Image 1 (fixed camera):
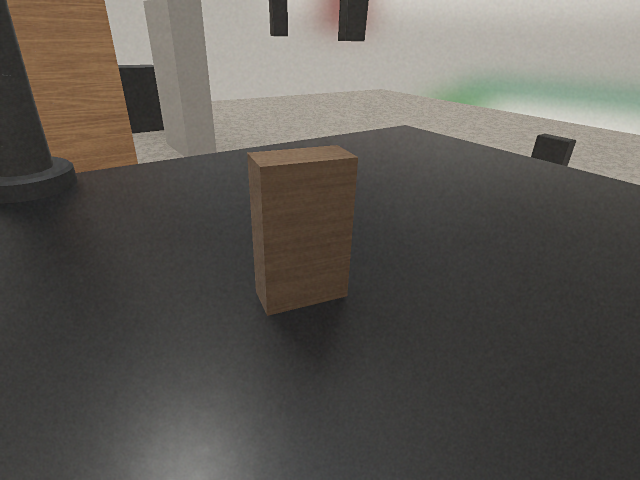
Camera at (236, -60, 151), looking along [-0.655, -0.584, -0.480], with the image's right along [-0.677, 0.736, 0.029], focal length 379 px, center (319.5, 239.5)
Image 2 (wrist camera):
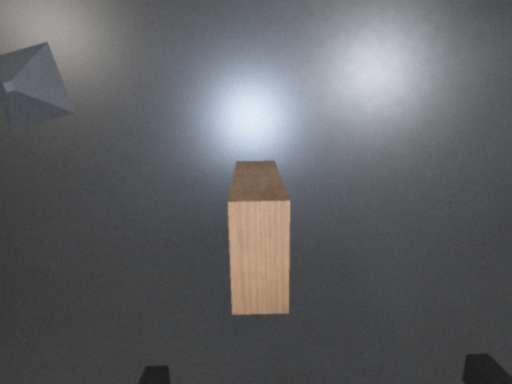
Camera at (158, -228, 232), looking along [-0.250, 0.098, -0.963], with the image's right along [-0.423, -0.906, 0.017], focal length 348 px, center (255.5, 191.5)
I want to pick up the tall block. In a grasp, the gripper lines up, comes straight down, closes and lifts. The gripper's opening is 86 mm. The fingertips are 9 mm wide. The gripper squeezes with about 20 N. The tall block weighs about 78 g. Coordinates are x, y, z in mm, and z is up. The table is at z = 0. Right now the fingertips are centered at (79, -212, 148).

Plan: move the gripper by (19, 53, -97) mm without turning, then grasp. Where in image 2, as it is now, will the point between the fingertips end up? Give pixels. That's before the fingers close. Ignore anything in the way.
(185, 247)

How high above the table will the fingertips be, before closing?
51 mm

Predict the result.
A finger hits the tall block on the way in.

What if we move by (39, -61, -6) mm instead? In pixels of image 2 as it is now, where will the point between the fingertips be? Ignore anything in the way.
(473, 162)
